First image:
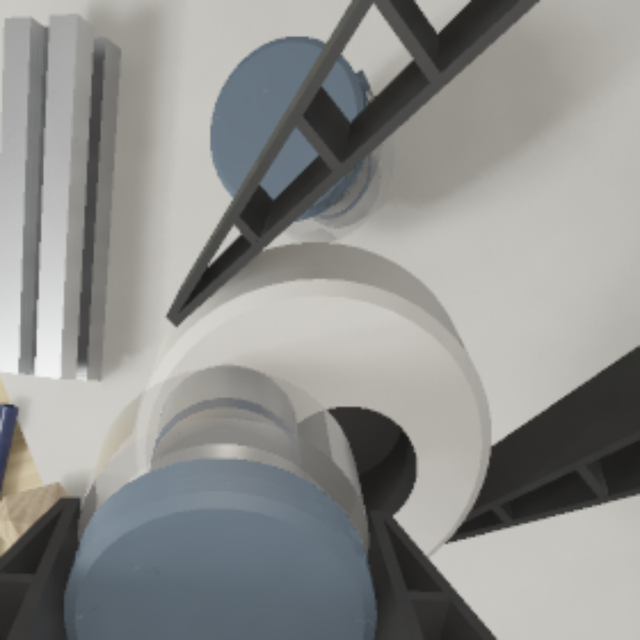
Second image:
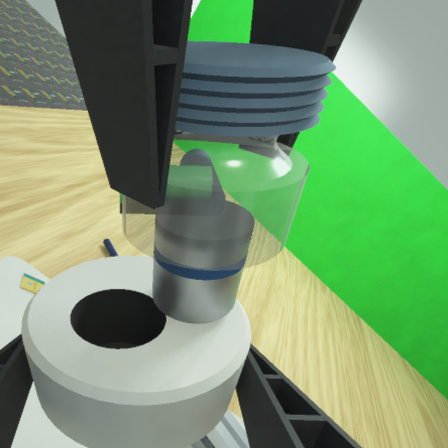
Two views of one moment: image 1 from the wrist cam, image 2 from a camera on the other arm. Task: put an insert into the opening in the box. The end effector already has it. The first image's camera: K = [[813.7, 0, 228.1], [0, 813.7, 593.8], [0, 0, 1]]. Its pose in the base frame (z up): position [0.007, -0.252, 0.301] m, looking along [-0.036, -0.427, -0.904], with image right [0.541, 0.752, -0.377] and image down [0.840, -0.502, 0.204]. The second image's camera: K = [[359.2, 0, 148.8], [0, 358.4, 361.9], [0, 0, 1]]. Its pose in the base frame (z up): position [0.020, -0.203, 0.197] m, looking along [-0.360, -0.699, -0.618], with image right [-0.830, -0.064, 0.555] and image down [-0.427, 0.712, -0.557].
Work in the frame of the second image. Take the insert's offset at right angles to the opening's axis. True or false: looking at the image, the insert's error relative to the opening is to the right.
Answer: True

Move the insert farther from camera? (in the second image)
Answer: No

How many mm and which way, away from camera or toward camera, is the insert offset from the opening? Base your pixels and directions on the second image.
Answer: 12 mm away from the camera.
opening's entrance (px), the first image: (343, 474)
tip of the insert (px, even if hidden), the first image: (228, 428)
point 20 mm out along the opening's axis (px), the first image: (350, 523)
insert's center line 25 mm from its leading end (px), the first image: (225, 490)
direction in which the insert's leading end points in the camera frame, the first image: [0.02, -0.61, 0.79]
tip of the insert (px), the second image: (193, 298)
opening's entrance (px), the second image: (118, 316)
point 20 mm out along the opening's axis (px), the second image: (118, 260)
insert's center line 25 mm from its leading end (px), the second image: (202, 229)
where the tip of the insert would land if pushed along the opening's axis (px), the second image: (192, 301)
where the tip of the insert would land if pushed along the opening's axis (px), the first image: (228, 425)

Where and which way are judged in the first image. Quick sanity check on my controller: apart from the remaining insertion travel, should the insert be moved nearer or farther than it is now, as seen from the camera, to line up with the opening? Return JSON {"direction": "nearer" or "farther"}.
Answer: {"direction": "farther"}

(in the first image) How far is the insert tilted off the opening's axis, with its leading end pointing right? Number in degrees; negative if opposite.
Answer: -1.7
